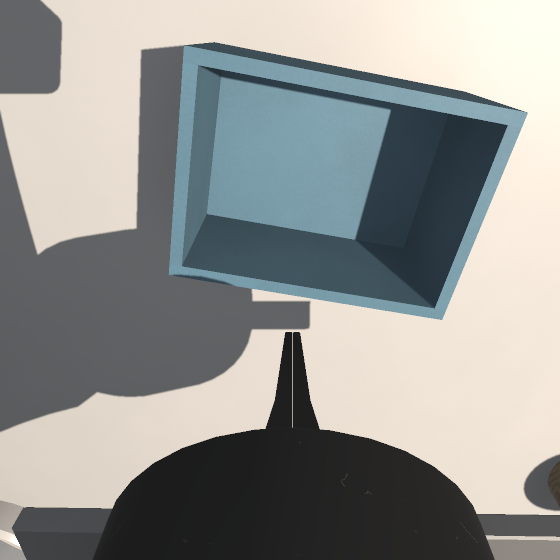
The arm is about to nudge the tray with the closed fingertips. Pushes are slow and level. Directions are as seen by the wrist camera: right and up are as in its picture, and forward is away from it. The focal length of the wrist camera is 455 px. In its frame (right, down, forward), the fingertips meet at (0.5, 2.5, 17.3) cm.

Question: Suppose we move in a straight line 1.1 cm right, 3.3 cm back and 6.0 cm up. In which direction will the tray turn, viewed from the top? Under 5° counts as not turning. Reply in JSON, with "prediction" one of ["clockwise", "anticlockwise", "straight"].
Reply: {"prediction": "straight"}

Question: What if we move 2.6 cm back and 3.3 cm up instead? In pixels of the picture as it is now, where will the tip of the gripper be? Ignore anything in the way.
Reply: (294, 255)

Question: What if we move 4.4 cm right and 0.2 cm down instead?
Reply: (409, 350)

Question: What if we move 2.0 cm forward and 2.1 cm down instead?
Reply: (291, 389)

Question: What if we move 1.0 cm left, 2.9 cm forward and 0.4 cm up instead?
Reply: (268, 328)

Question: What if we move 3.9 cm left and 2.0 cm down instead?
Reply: (191, 398)
